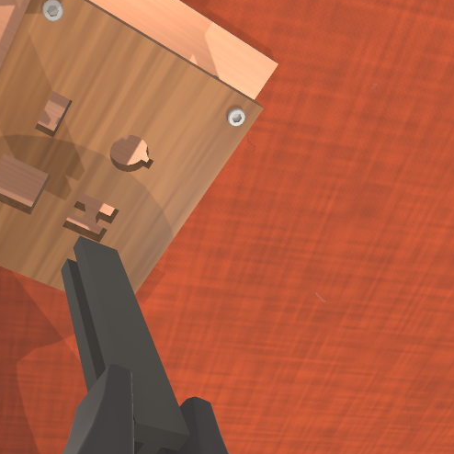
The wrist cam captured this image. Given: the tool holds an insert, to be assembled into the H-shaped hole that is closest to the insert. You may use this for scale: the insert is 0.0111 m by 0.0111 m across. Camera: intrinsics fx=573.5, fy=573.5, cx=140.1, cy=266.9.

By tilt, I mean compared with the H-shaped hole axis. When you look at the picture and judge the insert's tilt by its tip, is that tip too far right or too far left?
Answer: The tip is too far left.
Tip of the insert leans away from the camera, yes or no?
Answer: Yes
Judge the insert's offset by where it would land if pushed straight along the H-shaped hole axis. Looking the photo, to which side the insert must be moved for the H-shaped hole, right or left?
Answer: Right
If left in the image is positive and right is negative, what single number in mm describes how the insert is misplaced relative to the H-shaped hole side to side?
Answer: +1 mm
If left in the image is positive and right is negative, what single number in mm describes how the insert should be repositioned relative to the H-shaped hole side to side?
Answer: -1 mm
